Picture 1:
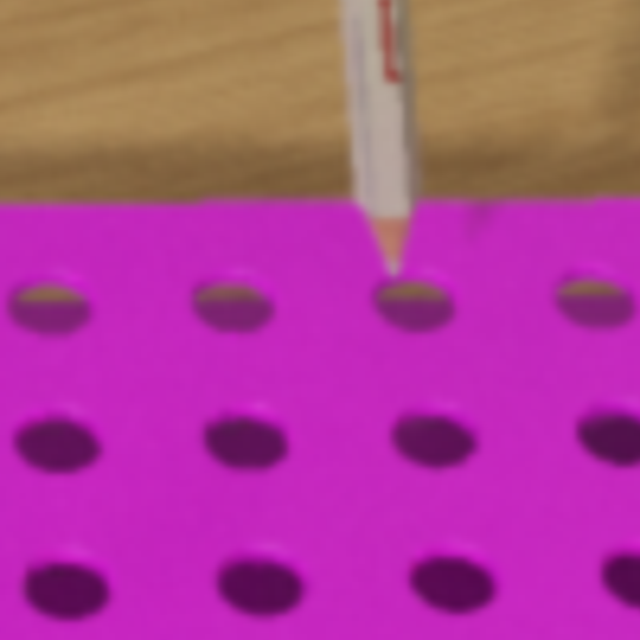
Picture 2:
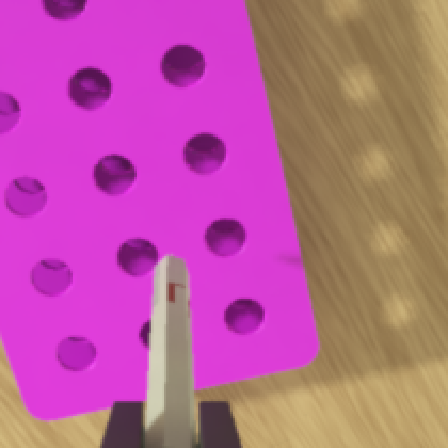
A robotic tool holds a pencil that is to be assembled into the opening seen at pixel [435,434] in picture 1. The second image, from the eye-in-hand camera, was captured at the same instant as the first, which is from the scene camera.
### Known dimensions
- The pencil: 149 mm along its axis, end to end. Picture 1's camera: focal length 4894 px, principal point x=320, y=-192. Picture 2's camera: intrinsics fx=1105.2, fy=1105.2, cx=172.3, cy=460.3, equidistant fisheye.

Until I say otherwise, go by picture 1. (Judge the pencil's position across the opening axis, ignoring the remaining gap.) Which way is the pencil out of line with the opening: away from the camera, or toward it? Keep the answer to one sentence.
It is out of line away from the camera.
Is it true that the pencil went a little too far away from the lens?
Yes
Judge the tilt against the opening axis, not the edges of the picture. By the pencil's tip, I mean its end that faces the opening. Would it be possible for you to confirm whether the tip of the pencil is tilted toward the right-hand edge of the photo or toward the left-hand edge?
It is tilted toward the right-hand edge.
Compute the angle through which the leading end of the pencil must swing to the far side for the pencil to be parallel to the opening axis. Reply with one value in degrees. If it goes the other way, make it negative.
0.2
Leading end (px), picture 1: x=394, y=272
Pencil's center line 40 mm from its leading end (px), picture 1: x=379, y=60
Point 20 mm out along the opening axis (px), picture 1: x=447, y=335
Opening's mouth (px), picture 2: x=138, y=258
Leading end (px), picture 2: x=171, y=256
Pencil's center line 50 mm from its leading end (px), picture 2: x=171, y=312
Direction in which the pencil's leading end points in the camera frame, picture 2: [0.00, -0.43, 0.90]
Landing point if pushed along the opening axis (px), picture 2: x=171, y=229
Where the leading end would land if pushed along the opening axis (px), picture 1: x=382, y=375
